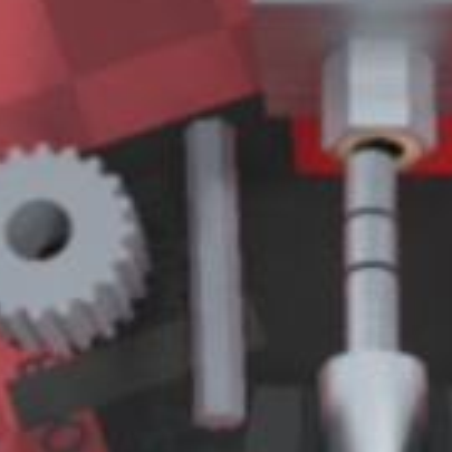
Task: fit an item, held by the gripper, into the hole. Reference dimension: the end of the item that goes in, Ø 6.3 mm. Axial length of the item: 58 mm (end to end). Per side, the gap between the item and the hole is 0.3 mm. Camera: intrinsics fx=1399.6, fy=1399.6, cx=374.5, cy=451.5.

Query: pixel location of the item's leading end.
x=369, y=159

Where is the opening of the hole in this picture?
x=378, y=150

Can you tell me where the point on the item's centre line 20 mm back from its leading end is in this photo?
x=371, y=299

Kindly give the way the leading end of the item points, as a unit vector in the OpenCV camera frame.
[-0.02, -0.93, 0.37]

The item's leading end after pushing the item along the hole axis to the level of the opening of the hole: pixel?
x=369, y=148

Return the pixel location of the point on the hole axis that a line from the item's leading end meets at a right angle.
x=378, y=160

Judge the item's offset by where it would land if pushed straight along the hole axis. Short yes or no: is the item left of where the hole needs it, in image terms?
Yes

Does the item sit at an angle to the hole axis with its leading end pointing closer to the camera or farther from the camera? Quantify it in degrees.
6 degrees farther

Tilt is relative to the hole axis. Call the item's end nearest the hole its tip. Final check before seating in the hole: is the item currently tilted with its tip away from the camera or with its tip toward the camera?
It is tilted with its tip 6° away from the camera.

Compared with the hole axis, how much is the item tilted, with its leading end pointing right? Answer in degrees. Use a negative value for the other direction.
-1

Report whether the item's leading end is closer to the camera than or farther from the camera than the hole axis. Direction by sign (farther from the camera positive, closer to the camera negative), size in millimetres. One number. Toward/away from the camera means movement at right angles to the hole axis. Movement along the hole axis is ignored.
-0.3
